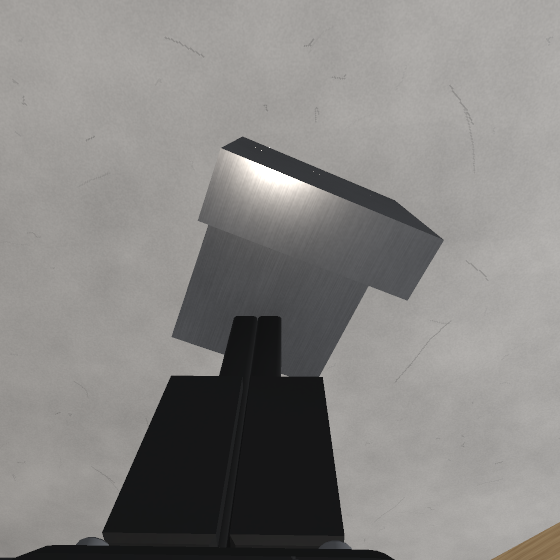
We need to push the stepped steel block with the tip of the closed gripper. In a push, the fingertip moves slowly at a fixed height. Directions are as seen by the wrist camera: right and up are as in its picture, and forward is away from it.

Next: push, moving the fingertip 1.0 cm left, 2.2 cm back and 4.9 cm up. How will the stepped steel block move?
It slides, and turns clockwise by about 15° (seen from above).

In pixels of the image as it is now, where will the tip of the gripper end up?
(222, 179)

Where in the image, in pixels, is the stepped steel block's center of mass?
(289, 256)

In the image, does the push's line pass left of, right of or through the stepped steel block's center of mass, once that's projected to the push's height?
Left of it

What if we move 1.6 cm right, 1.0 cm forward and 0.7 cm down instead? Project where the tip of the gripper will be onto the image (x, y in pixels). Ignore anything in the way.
(301, 345)

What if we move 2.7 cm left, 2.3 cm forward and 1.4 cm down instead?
(197, 357)

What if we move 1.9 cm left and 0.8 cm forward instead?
(210, 328)
